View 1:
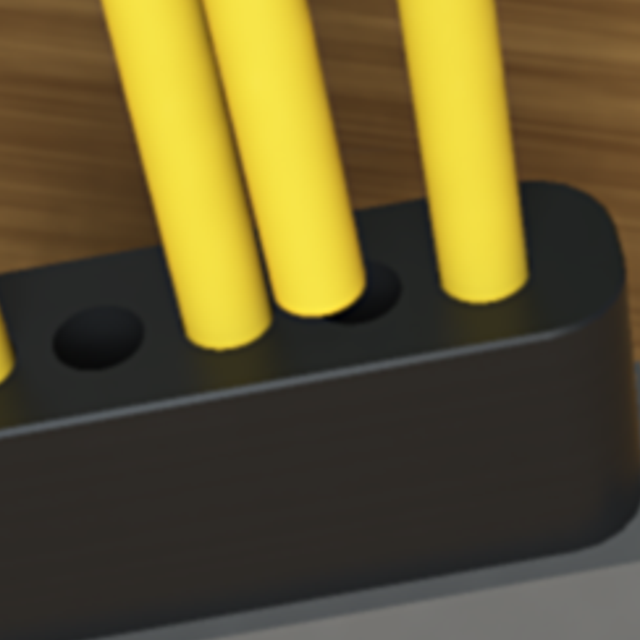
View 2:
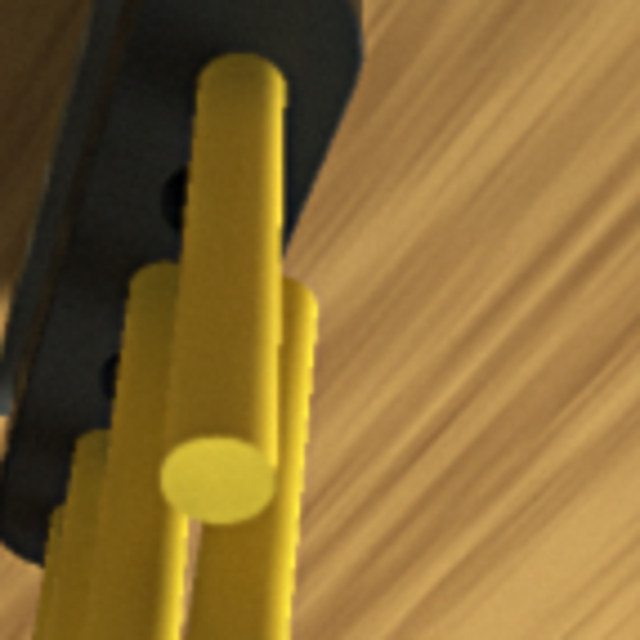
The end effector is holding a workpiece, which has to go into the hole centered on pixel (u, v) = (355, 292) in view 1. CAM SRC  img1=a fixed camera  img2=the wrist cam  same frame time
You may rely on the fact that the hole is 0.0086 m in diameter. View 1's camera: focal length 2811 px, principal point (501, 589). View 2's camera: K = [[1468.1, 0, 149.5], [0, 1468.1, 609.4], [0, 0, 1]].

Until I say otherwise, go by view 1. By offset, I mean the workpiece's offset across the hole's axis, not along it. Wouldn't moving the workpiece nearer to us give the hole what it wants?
No

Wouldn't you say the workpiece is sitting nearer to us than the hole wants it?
Yes

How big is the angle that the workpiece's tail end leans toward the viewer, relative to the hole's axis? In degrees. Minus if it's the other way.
-3

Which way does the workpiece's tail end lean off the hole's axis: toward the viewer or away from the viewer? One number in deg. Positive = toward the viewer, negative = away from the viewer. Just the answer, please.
-3

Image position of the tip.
(319, 284)

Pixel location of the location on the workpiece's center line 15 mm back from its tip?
(288, 147)

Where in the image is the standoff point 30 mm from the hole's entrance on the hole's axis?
(306, 31)

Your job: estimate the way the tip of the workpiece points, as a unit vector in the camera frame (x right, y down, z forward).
[0.13, 0.68, 0.72]

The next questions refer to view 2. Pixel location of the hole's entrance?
(201, 202)

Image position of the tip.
(275, 309)

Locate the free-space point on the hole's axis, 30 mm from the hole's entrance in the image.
(185, 393)

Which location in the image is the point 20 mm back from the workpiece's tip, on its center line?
(259, 444)

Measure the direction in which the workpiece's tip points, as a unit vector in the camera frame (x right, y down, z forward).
[0.13, -0.73, 0.67]

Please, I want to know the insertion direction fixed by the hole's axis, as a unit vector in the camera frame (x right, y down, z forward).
[0.07, -0.73, 0.68]

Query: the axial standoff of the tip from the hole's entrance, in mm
10.0

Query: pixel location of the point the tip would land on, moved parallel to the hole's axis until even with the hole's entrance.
(277, 251)

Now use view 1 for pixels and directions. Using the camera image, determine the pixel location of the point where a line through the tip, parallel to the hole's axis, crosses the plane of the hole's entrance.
(335, 365)
